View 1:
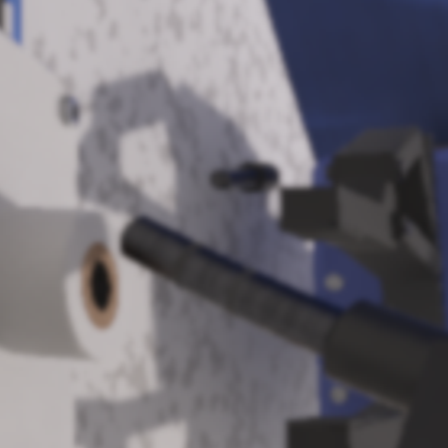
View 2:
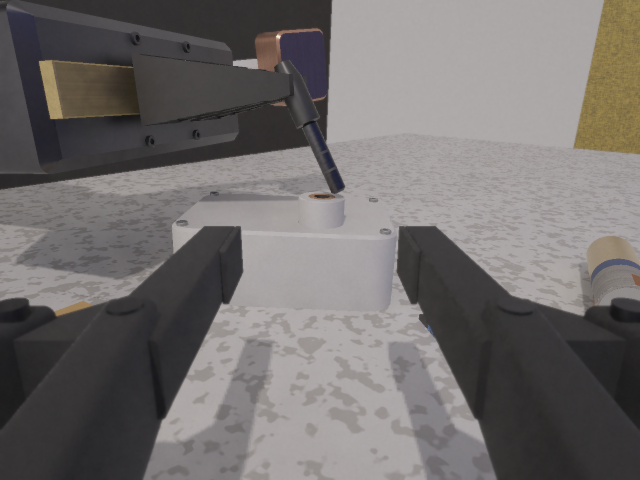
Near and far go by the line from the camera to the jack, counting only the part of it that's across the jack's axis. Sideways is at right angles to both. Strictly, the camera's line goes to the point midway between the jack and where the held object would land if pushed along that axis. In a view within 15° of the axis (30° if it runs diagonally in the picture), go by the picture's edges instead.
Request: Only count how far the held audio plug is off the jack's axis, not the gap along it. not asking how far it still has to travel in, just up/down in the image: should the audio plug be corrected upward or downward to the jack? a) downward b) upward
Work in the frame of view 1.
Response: a

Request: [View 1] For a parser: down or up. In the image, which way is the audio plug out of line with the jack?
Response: up

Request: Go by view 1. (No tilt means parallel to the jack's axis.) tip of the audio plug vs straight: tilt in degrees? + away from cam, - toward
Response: +13°

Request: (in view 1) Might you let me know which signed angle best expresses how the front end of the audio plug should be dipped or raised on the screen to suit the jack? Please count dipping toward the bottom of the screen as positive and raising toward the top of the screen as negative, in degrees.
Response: +25°

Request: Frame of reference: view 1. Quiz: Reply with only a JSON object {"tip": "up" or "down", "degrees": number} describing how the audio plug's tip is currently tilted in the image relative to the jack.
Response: {"tip": "up", "degrees": 25}

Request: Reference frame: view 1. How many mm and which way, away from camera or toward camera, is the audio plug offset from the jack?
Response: 3.3 mm away from the camera.
